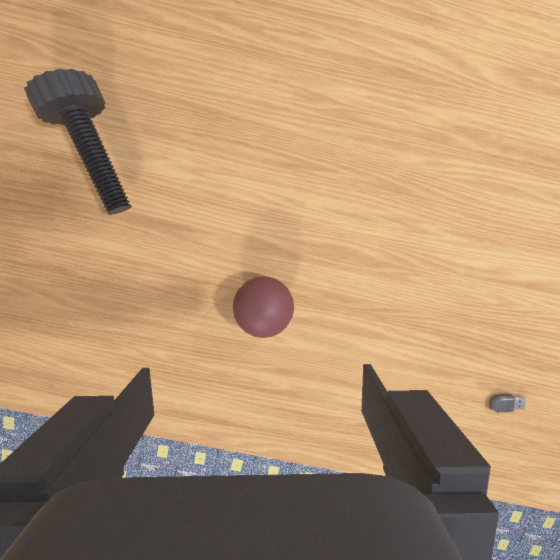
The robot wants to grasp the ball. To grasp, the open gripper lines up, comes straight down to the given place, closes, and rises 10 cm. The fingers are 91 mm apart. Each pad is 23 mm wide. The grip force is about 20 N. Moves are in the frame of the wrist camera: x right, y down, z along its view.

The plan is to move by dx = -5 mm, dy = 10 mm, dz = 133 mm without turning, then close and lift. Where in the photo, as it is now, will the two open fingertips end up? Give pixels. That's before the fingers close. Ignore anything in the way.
(209, 348) and (316, 346)

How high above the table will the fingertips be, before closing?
35 mm

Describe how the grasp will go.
It slips out as the fingers close.
